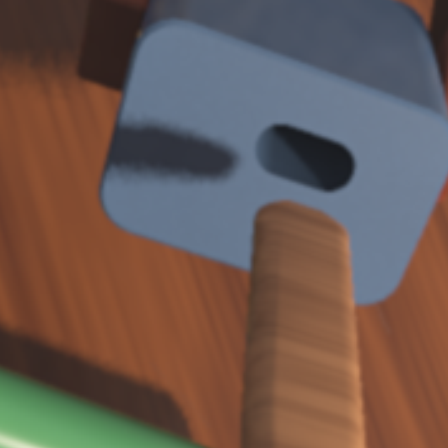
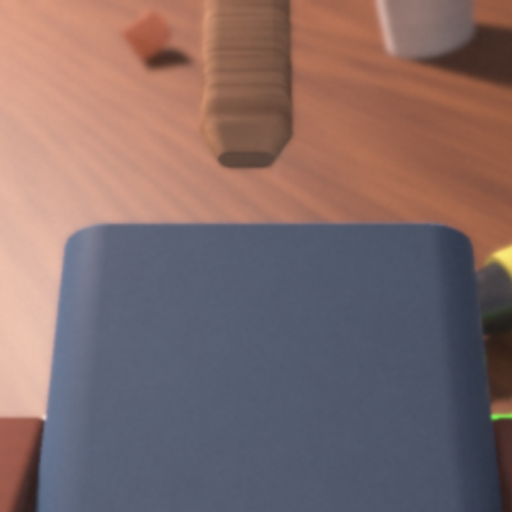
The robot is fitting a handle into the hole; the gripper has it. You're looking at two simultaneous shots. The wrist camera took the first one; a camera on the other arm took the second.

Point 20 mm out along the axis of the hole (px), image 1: [305, 226]
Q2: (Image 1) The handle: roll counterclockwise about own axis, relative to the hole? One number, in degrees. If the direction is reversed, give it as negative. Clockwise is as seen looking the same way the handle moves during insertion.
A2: 0
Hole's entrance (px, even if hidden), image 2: [241, 276]
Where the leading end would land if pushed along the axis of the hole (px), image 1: [301, 162]
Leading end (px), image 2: [246, 160]
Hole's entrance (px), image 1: [305, 158]
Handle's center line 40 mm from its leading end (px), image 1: [302, 403]
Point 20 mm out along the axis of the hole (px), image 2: [243, 132]
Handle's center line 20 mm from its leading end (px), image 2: [246, 33]
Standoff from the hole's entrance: 16.4 mm
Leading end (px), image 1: [301, 216]
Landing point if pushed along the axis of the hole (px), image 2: [244, 279]
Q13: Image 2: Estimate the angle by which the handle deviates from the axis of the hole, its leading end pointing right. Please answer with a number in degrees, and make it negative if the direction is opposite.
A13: 0
